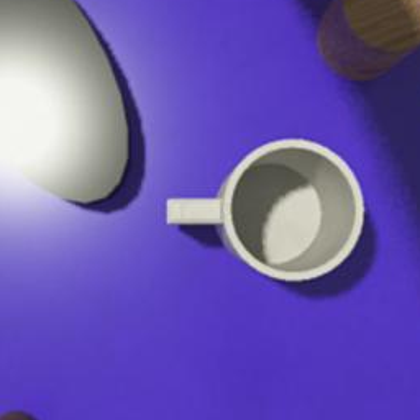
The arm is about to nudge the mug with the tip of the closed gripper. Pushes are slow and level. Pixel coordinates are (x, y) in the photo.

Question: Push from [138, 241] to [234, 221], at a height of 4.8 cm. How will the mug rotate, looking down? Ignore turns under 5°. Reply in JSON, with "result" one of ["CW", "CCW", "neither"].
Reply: {"result": "neither"}
